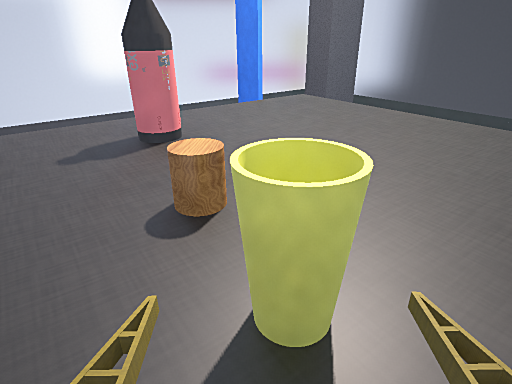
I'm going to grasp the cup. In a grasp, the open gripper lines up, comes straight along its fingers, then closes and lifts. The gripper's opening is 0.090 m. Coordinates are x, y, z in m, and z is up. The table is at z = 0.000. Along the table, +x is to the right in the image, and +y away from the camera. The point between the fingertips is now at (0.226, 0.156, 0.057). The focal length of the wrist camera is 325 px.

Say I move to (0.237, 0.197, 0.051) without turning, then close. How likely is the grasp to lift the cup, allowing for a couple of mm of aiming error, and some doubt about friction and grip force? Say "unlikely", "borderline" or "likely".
likely
